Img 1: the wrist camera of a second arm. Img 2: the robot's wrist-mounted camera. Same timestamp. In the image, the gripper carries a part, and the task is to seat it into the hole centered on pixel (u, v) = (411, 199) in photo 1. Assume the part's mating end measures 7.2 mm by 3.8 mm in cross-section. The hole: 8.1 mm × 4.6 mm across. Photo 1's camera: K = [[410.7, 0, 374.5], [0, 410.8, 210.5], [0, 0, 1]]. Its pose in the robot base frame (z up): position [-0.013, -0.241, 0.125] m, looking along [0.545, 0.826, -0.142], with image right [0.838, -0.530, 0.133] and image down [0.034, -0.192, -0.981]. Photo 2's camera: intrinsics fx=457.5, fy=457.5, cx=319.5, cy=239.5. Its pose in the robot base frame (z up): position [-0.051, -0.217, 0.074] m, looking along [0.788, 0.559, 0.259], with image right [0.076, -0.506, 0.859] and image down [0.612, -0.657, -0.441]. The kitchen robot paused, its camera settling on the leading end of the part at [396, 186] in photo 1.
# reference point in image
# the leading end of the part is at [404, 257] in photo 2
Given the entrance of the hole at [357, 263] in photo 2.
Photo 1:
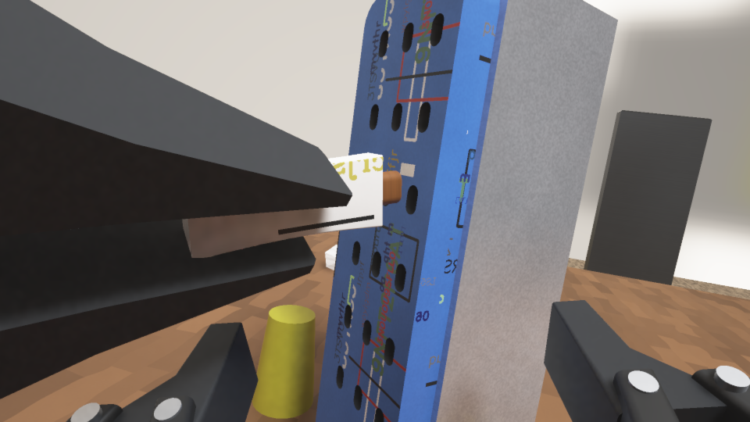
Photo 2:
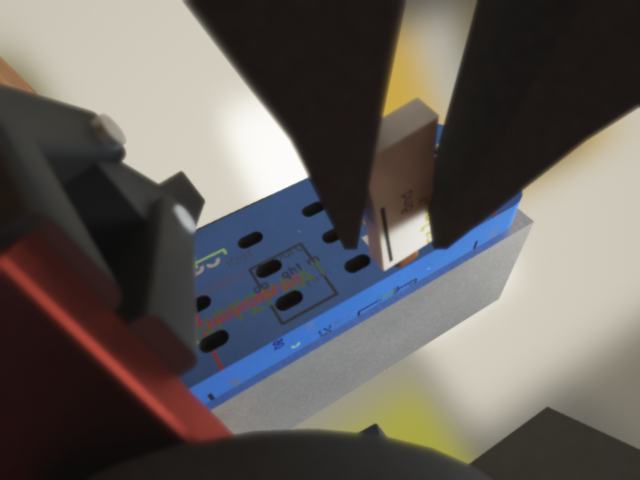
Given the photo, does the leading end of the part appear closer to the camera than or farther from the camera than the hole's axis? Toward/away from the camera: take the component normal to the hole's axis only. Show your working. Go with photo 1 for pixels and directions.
Photo 1: tip at [396, 186], hole at [411, 199]
Photo 2: tip at [404, 257], hole at [357, 263]
Let g be the gap along the axis, d the offset away from photo 1's camera, and s the offset downward in photo 1
s ≈ -2.9 mm
In photo 1 it looks 3.5 mm out along the axis: 0.79 g + 0.62 d + 0.01 s = 3.5
In photo 2 it looks 11.4 mm across the axis (right is positive): -0.63 d - 0.78 s = 11.4
Solving: g = 15.9 mm, d = -14.5 mm
Final answer: closer
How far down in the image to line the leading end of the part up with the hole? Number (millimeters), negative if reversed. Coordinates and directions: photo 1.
2.9
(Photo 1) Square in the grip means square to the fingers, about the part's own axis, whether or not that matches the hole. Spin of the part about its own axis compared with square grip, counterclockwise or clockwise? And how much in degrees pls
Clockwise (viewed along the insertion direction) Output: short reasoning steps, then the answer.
Across its tip, its midline runs from [396, 202] to [397, 170]
Square in the fingers, that would run from [391, 198] to [402, 174]
So it's rolled about 30° counterclockwise
Final answer: counterclockwise, 30°
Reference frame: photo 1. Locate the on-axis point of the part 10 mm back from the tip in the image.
[358, 191]
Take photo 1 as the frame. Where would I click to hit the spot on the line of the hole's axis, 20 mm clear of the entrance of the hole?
[347, 195]
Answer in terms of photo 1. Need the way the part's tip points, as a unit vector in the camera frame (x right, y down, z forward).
[0.83, -0.13, 0.53]
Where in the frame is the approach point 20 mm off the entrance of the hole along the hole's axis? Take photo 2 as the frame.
[356, 217]
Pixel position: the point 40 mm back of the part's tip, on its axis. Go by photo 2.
[392, 144]
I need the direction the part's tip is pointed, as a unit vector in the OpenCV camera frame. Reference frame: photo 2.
[0.20, 0.51, 0.83]
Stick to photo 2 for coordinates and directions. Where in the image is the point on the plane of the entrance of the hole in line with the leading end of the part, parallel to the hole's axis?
[400, 291]
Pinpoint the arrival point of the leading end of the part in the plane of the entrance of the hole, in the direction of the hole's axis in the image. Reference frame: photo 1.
[449, 191]
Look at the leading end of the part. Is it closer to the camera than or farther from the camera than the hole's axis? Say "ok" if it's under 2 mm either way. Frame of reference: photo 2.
closer
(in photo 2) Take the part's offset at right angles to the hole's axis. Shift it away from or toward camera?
Away
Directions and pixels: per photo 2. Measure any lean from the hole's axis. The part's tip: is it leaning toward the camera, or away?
away
